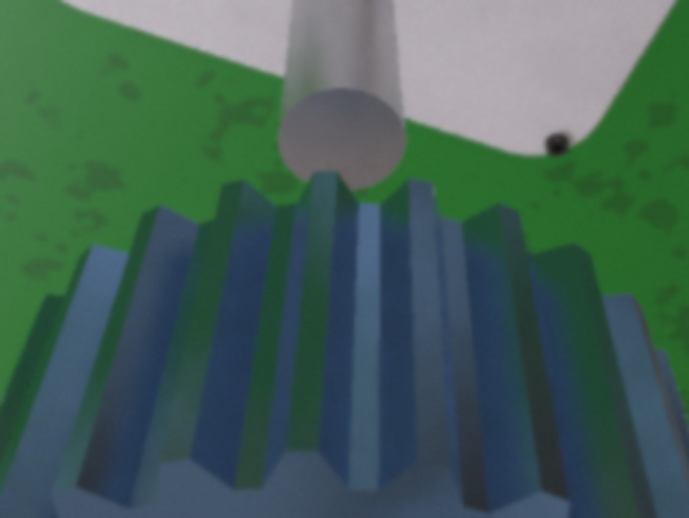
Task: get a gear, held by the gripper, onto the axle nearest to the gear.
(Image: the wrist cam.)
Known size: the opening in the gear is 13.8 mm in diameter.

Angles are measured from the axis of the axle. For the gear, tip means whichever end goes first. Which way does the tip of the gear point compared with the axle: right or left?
Right
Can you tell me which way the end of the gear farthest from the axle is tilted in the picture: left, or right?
Left
